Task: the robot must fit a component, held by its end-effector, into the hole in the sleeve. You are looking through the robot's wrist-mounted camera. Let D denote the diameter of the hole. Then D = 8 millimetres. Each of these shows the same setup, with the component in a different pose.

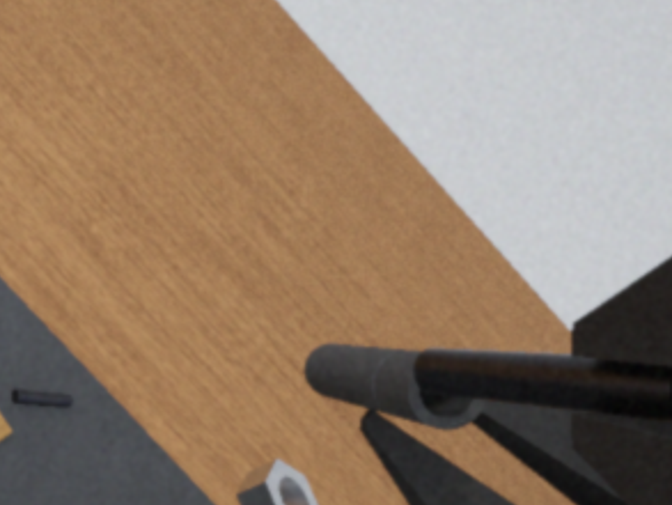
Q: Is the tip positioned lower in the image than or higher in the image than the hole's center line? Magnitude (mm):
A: higher, 3 mm

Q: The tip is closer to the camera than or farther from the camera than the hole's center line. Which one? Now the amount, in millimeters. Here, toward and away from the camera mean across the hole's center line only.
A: closer, 5 mm

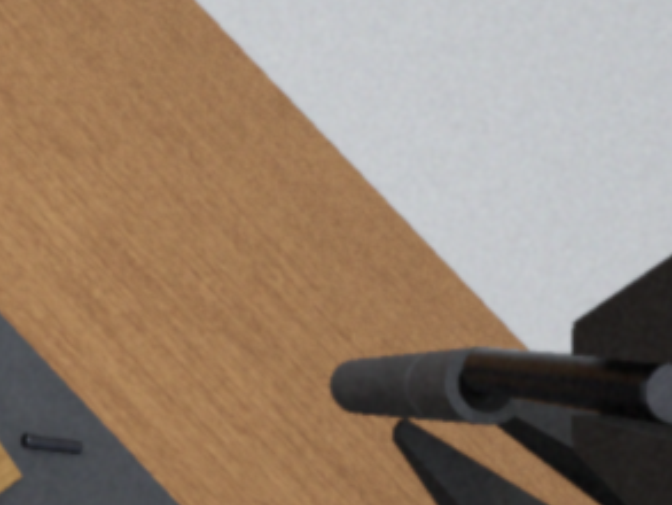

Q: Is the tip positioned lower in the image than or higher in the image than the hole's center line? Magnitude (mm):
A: higher, 2 mm

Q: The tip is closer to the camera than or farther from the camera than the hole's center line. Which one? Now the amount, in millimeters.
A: closer, 1 mm

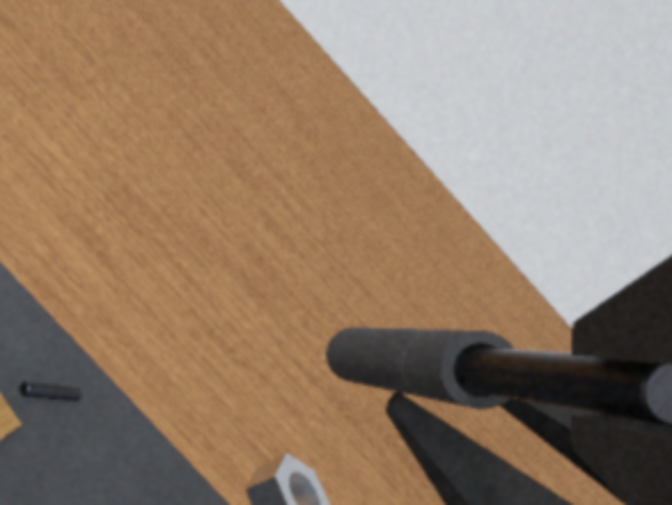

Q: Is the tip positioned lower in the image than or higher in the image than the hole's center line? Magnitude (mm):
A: 0 mm

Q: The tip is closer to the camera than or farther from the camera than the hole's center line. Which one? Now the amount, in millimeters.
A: 0 mm
